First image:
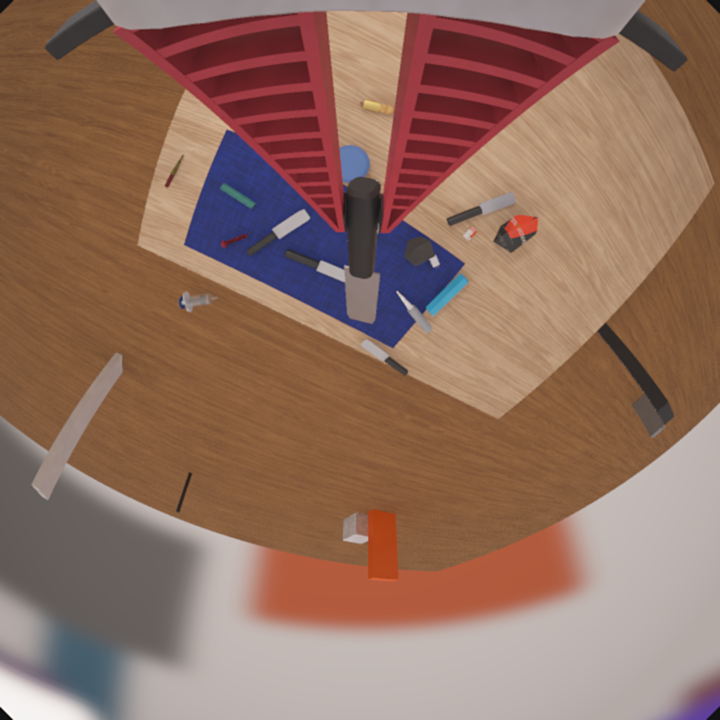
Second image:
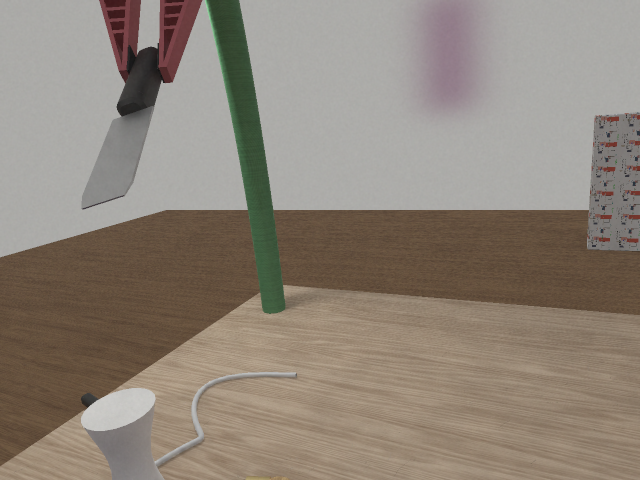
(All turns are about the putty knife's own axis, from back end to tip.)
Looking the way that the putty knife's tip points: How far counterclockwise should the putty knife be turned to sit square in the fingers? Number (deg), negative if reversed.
14
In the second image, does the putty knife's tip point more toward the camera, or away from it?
Toward
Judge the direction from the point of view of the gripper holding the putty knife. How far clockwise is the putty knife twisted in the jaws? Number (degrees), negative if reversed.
14
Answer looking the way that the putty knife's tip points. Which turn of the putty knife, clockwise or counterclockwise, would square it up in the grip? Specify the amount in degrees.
14° counterclockwise
